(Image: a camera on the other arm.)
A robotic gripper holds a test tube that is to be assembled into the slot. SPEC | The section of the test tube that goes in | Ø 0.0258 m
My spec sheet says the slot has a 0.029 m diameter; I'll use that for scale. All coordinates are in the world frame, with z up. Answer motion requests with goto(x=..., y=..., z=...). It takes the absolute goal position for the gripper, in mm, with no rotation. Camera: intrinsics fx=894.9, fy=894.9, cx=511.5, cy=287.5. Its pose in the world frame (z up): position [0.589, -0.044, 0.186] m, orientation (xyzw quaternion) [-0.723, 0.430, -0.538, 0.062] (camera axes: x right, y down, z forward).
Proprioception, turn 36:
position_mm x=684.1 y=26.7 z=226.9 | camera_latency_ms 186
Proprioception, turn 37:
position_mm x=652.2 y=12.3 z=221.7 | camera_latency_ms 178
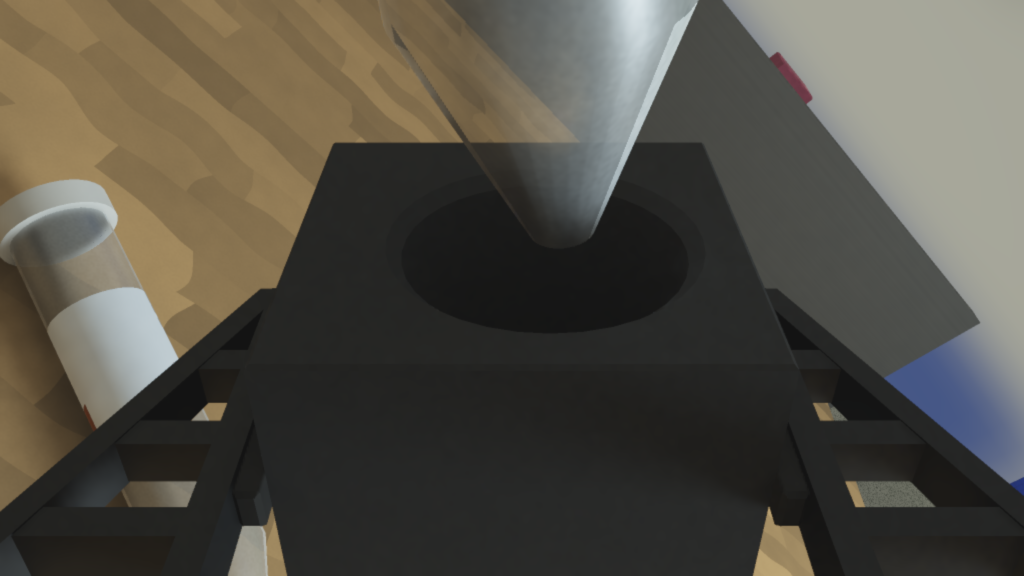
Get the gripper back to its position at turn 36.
goto(x=684.1, y=26.7, z=226.9)
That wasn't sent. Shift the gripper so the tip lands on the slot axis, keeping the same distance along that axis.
goto(x=654.2, y=13.5, z=220.5)
